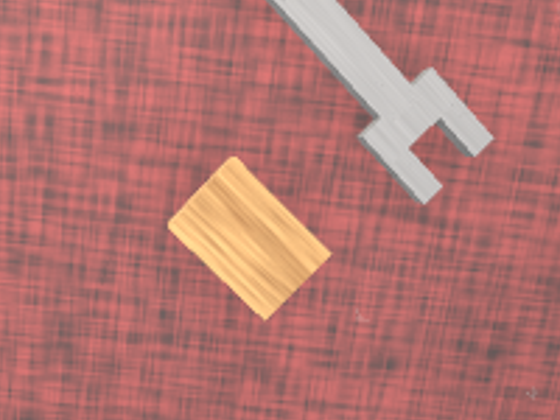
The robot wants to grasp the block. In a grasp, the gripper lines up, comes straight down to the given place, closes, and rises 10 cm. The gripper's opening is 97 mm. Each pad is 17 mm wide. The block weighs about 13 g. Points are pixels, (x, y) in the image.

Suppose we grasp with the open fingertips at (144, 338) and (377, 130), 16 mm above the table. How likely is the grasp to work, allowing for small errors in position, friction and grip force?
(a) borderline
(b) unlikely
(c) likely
a
